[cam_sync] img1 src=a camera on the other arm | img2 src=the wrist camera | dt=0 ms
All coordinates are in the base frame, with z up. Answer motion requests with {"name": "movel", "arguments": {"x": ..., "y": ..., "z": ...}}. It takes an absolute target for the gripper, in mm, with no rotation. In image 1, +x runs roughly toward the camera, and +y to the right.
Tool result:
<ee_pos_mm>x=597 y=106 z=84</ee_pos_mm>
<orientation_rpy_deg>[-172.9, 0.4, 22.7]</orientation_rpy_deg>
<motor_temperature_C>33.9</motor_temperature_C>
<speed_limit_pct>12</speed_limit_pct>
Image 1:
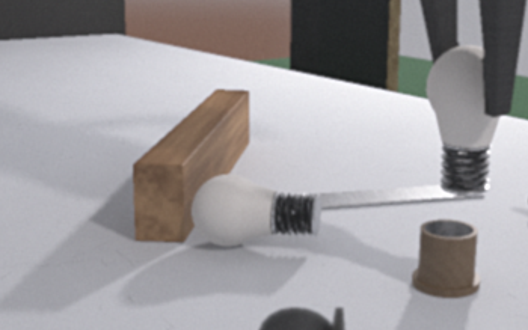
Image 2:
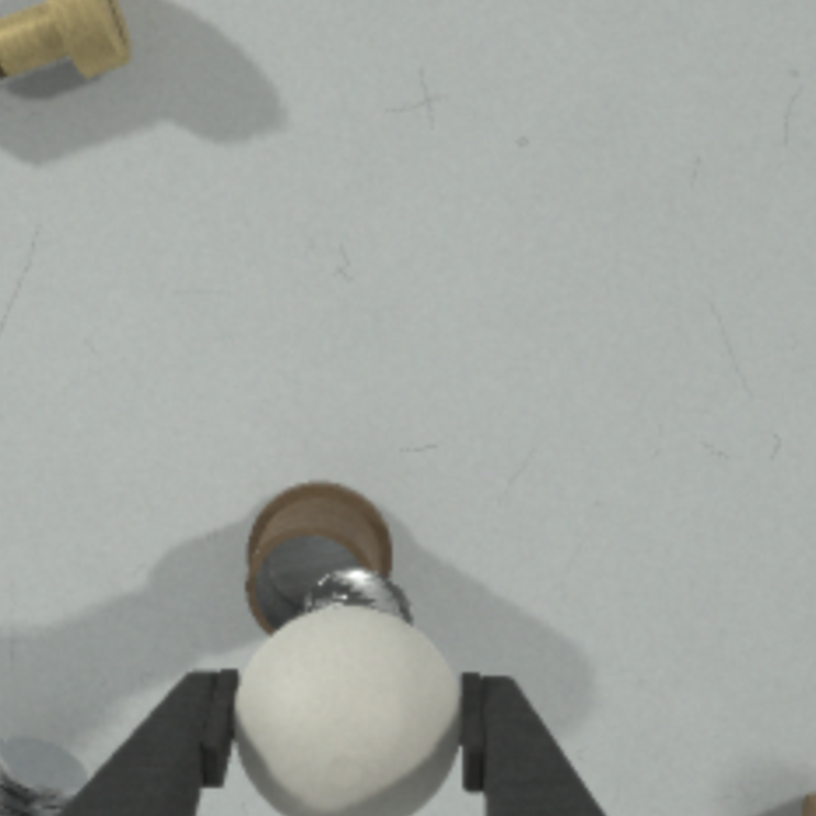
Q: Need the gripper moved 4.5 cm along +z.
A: {"name": "movel", "arguments": {"x": 597, "y": 106, "z": 129}}
